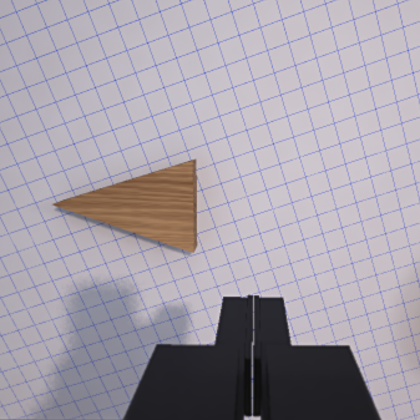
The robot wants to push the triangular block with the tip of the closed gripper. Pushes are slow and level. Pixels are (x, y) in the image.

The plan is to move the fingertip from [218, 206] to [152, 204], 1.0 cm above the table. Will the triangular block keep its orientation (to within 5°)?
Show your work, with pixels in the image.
In the image, it goes mostly left.
The center of mass is at [149, 204].
The push's line passes through the center of mass.
Pushing left, through the center of mass, slides it with almost no turn.
Answer: Yes.
